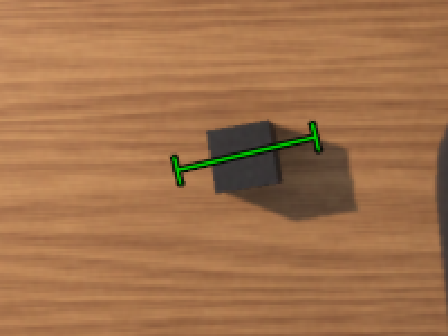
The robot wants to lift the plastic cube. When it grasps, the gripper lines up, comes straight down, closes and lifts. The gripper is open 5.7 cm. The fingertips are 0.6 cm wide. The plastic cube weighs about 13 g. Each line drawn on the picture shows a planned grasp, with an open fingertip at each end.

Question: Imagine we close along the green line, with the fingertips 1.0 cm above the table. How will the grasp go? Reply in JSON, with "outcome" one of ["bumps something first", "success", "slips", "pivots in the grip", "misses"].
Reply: {"outcome": "success"}
